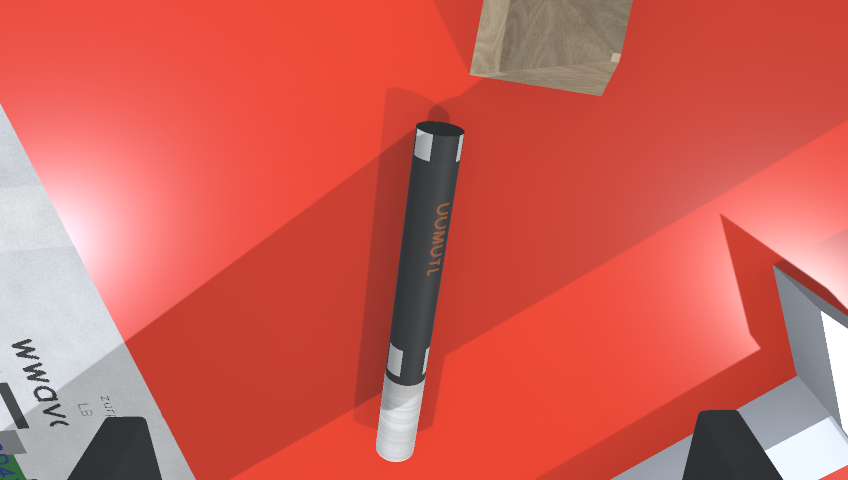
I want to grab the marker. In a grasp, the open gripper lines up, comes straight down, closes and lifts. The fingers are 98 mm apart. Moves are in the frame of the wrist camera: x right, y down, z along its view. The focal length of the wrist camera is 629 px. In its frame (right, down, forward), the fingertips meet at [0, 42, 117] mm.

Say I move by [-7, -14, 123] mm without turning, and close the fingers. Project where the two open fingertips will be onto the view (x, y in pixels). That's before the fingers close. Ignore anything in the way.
[277, 313] and [533, 310]

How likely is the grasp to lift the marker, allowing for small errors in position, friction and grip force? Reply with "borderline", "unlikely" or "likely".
likely

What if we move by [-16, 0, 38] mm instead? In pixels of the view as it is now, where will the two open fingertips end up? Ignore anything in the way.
[162, 411] and [558, 406]
